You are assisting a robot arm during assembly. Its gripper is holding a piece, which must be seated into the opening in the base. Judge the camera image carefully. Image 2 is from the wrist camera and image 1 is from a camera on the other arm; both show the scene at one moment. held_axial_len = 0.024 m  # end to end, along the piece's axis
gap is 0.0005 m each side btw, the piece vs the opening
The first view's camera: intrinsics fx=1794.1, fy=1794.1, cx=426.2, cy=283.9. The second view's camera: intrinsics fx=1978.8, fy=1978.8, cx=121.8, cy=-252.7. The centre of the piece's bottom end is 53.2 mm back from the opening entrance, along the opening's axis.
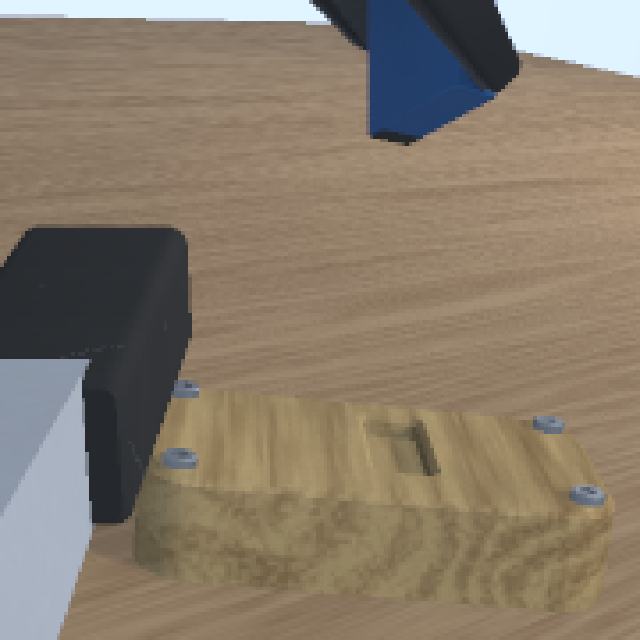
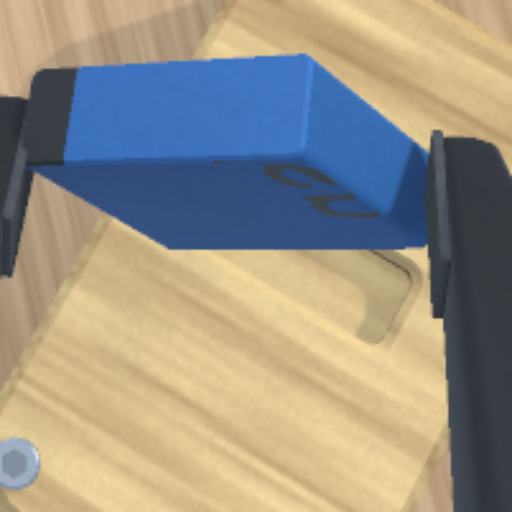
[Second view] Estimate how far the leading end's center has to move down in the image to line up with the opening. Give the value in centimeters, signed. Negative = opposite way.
-0.09

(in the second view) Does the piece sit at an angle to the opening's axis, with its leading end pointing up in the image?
no

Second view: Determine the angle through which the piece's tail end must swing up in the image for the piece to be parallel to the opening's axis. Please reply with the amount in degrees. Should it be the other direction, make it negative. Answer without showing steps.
-11.2

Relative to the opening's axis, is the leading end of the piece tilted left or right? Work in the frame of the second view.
right

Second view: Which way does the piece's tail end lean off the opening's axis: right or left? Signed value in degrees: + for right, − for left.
-27.9

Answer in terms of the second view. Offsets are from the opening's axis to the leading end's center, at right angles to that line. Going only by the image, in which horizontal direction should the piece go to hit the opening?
Rightward

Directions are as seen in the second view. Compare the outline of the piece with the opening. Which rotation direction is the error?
Counterclockwise

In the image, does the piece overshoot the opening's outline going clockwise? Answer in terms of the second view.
No.
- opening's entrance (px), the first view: [397, 443]
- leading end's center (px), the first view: [430, 117]
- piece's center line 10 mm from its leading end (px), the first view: [430, 58]
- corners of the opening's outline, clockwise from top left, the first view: [363, 414], [416, 419], [435, 474], [376, 468]
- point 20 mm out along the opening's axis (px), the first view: [414, 324]
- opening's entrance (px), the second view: [292, 249]
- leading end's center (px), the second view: [296, 203]
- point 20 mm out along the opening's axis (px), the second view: [300, 231]
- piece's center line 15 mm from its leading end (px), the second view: [215, 148]
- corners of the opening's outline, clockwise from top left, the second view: [209, 153], [418, 274], [378, 349], [169, 225]
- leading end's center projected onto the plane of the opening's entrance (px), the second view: [276, 258]
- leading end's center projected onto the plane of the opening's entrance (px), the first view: [386, 439]

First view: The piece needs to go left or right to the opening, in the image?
Right

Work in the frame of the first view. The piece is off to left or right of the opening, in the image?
Left

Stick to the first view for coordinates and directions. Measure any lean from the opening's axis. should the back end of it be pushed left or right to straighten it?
right

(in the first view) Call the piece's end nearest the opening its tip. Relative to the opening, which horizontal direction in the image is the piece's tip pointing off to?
Right
